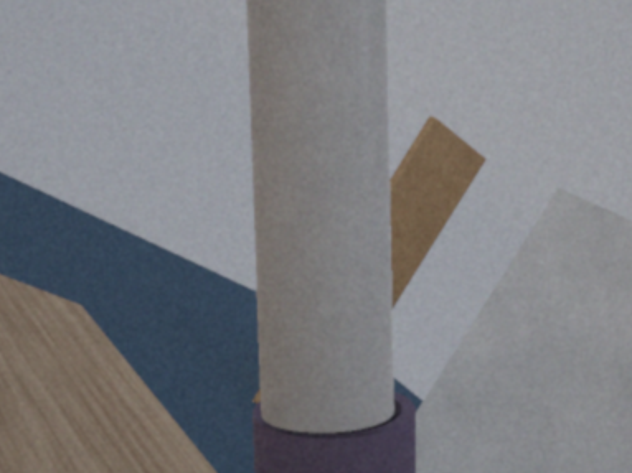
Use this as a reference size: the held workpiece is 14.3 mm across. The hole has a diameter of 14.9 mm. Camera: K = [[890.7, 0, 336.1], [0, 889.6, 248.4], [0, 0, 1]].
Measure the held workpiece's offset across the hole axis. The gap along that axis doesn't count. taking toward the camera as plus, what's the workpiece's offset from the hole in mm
+2 mm

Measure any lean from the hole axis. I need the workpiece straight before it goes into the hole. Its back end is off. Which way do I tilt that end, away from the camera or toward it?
Toward the camera.

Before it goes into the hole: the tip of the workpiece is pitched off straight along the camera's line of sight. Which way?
Toward the lens

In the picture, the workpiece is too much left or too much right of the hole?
Too much left

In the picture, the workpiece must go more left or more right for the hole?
More right
